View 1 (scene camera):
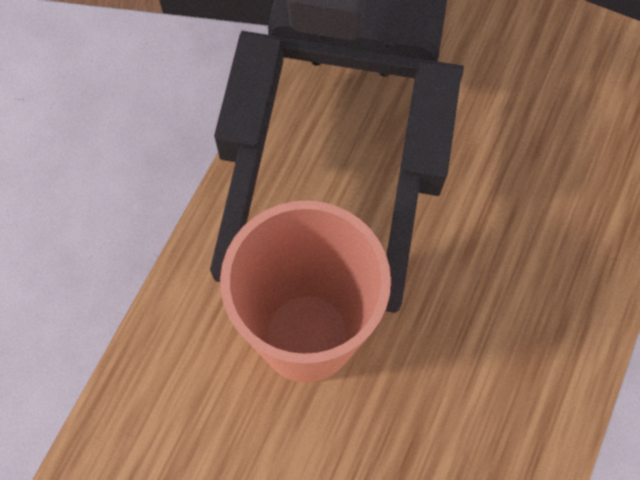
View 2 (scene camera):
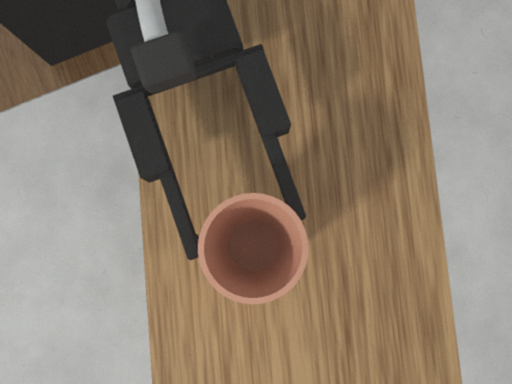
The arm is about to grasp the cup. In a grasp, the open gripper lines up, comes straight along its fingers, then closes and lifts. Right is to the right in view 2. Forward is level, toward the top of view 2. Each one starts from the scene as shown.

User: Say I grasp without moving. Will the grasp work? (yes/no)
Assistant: yes

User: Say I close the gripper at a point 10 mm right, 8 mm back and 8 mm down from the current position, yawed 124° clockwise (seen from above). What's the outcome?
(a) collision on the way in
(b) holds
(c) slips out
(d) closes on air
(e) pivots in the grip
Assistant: b

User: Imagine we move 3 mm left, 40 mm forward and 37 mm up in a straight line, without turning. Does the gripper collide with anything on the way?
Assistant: No.

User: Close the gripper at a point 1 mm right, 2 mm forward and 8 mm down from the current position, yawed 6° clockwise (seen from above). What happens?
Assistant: It's held firmly, and lifts cleanly.
